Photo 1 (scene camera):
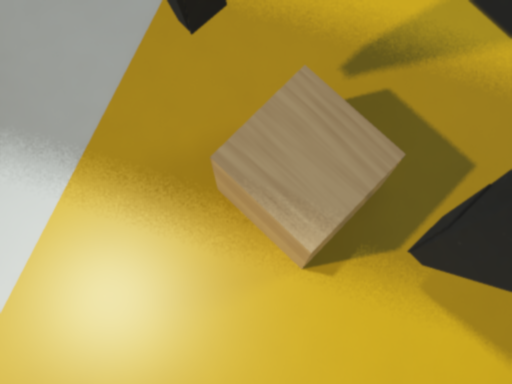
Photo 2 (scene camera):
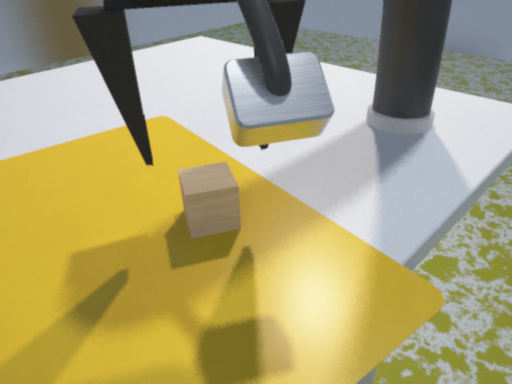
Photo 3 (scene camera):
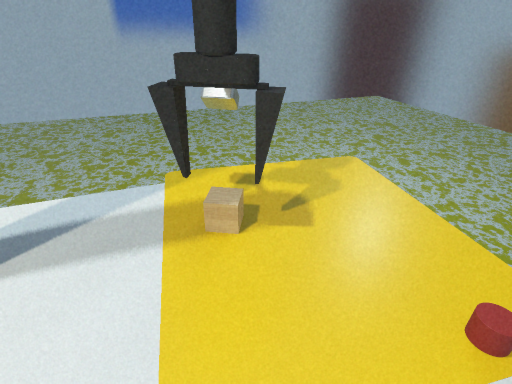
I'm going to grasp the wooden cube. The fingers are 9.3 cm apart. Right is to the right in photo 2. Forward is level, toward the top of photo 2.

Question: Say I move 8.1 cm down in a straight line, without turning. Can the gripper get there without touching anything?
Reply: No.
